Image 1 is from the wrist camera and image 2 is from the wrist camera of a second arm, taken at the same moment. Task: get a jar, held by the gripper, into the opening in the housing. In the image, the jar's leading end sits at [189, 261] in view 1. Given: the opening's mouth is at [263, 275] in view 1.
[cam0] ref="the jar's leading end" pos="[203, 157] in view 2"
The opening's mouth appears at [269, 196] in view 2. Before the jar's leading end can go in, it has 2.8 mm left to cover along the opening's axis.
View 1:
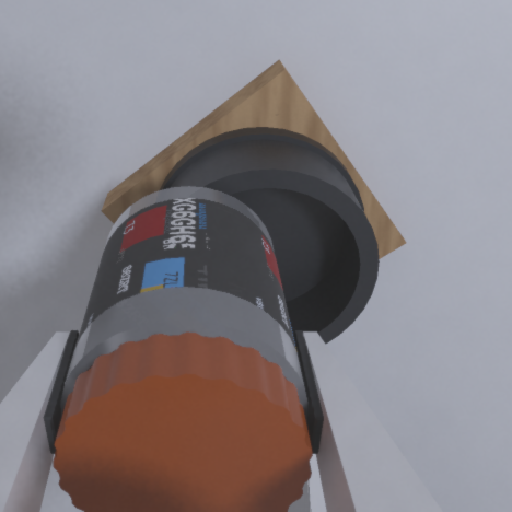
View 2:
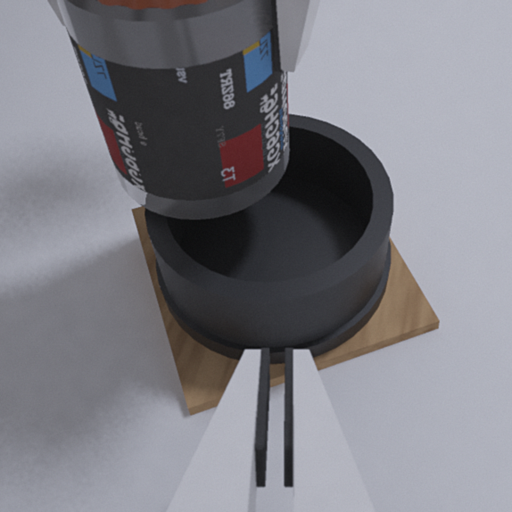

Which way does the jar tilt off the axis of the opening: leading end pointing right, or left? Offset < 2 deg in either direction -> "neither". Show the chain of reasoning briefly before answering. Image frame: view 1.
Leading end at [189, 261]
50 mm back along its center line: [186, 362]
If it were straight, that would be at [184, 362]
The difference has a component of 2.2 px right
At about 3.84 px/mm, that's 2.2 / 3.84 = 0.6 mm
Its tail end leans asin(0.6 / 50) = 1° that way, so its leading end points left
Answer: neither
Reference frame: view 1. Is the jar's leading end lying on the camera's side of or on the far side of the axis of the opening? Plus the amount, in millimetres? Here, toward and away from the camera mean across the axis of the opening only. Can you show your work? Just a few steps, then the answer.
View 1: leading end at [189, 261], opening at [263, 275]
View 2: leading end at [203, 157], opening at [269, 196]
Let g be the gap along the axis, d the offset away from view 1's camera, and s the offset to the right in view 1
s ≈ -25.0 mm
In view 1 it looks -8.6 mm out along the axis: 0.56 g + 0.83 d + 0.1 s = -8.6
In view 2 it looks 14.4 mm out along the axis: 0.67 g - 0.7 d - 0.24 s = 14.4
Solving: g = 2.8 mm, d = -9.3 mm
Answer: 9.3 mm to the camera's side
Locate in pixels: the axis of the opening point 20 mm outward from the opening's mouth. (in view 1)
[268, 310]
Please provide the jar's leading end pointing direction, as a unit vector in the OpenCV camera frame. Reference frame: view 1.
[0.00, -0.51, 0.86]
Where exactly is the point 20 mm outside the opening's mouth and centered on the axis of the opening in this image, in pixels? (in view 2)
[265, 150]
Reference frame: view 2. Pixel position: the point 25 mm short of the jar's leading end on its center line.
[193, 97]
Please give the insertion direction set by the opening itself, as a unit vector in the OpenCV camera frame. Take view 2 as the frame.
[0.02, 0.59, 0.81]
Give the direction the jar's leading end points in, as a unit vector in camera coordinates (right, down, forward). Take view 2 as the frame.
[0.01, 0.59, 0.81]
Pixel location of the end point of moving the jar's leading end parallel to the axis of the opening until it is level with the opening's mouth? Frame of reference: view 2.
[204, 163]
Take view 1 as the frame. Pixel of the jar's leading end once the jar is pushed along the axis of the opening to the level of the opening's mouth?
[189, 256]
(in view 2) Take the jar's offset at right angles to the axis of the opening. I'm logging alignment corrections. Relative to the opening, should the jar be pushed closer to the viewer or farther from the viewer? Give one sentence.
It should be pushed closer to the viewer.
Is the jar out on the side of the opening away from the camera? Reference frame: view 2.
Yes
